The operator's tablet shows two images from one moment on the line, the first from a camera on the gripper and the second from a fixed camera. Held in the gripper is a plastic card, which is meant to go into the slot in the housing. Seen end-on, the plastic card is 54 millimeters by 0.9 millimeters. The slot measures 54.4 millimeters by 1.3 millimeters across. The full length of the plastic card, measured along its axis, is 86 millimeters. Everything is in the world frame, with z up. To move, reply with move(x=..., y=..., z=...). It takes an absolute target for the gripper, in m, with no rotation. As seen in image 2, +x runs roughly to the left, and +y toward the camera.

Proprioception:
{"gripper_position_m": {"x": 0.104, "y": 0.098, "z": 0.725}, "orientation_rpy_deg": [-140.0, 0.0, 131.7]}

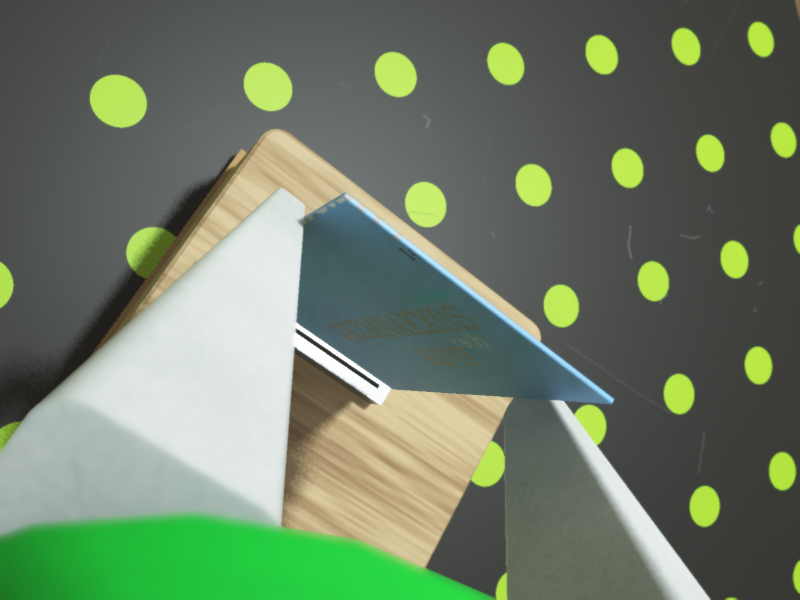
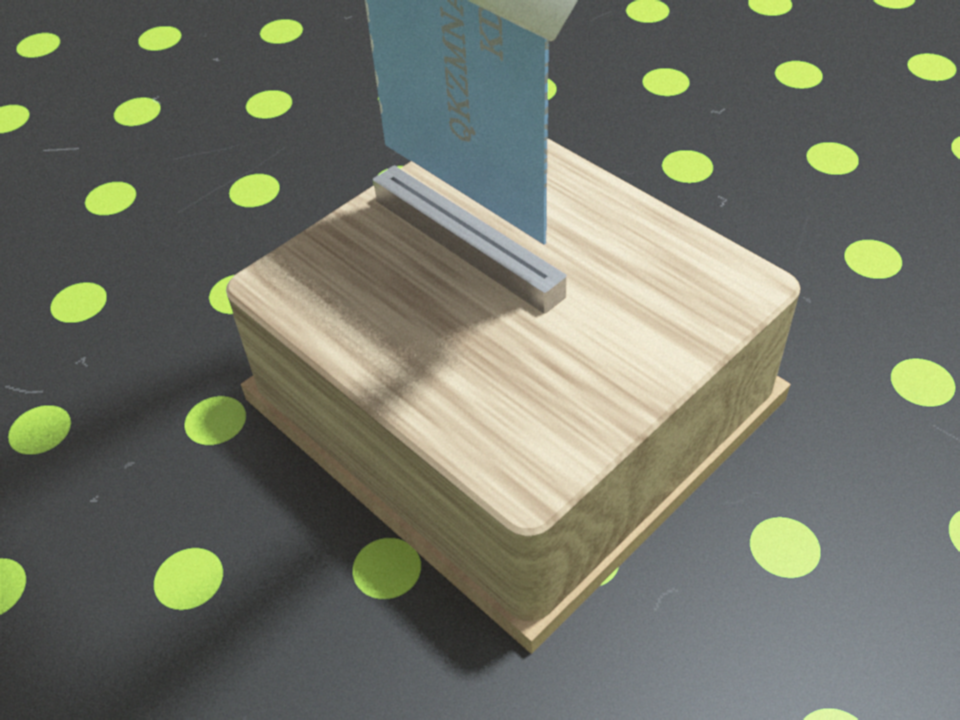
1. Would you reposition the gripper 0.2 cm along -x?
move(x=0.102, y=0.098, z=0.725)
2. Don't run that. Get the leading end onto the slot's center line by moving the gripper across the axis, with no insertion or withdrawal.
move(x=0.104, y=0.098, z=0.725)
